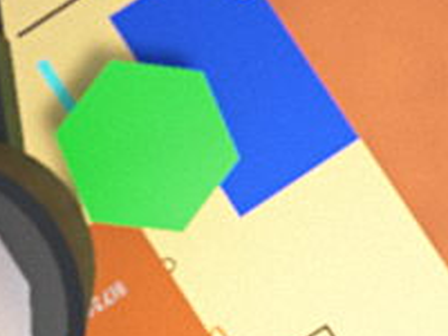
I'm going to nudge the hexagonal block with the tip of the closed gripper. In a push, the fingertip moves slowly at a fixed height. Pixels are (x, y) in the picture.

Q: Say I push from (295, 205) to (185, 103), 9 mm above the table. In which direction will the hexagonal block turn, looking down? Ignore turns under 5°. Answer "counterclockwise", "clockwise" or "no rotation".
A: counterclockwise
